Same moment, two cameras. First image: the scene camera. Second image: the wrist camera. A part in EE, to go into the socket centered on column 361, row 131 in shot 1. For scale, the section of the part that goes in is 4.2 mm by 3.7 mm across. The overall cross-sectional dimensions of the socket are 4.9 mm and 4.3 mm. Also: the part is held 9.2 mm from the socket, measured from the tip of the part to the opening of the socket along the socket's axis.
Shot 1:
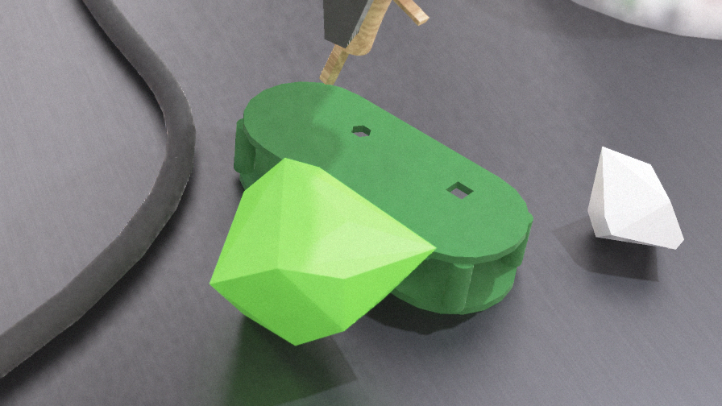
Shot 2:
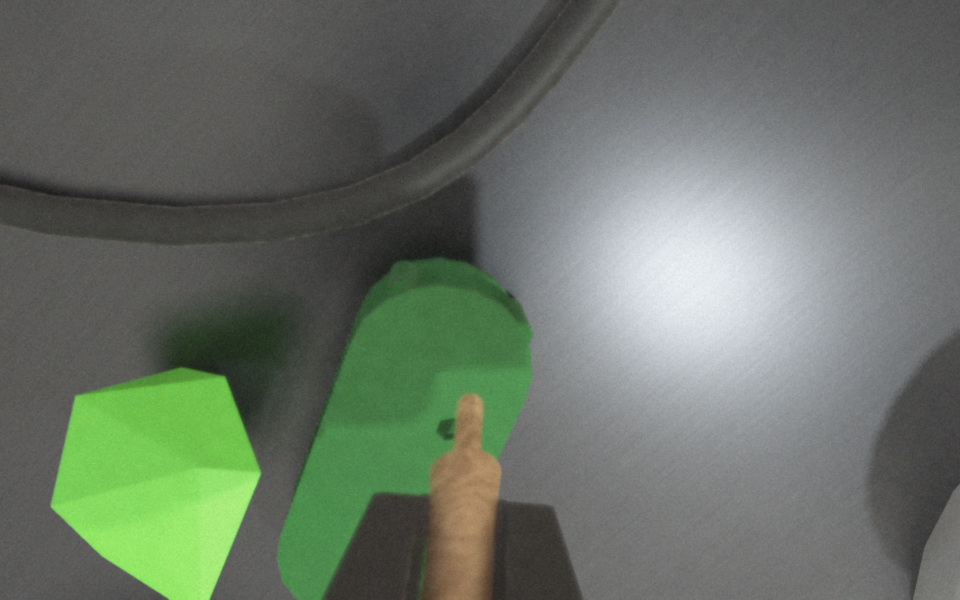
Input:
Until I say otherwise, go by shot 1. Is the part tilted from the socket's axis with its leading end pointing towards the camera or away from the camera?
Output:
Away
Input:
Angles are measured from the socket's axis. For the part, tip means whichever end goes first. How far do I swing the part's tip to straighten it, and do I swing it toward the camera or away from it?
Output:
11.8°, toward the camera
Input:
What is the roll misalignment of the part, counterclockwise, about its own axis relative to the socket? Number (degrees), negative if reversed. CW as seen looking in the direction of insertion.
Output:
-1.9
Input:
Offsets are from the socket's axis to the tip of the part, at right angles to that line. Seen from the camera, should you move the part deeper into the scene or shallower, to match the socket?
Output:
Shallower
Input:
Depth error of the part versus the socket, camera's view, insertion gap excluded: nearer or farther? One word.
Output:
farther
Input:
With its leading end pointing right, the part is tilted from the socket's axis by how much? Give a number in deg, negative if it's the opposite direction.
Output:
-14.4
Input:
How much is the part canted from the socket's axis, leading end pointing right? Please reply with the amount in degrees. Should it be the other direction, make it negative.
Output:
-14.4
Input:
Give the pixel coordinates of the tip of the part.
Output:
(327, 78)
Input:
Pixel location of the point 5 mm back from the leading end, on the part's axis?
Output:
(334, 64)
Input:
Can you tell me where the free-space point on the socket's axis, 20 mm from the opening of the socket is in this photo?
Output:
(371, 57)
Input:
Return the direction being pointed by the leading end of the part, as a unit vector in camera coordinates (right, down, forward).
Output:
[-0.34, 0.58, 0.74]
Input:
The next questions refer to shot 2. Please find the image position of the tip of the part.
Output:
(470, 401)
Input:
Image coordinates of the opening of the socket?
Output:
(449, 429)
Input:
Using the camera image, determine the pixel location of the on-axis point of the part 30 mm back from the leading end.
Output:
(457, 573)
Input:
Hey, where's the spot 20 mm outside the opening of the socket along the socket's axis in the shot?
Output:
(454, 498)
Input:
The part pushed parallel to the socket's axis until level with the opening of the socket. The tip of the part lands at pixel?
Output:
(466, 376)
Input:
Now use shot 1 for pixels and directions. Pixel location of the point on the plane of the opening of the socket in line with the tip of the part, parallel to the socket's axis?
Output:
(323, 111)
